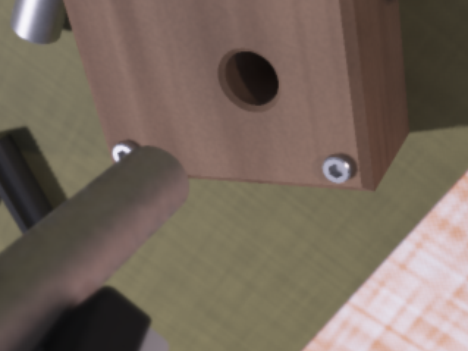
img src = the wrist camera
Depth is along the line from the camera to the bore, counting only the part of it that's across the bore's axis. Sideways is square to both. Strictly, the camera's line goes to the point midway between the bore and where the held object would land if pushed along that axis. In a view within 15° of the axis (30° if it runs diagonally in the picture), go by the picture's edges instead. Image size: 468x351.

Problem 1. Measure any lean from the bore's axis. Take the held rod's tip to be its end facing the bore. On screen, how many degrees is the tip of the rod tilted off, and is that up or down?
1.7°, down

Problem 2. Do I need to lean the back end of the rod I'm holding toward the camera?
No.

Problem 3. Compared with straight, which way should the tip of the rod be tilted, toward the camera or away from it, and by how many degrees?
Toward the camera, 6.8°

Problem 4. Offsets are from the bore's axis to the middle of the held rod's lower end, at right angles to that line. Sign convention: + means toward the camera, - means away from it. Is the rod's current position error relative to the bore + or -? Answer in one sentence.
The error is +.

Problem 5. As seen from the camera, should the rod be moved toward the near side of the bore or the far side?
far

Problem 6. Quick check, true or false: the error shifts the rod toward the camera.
True
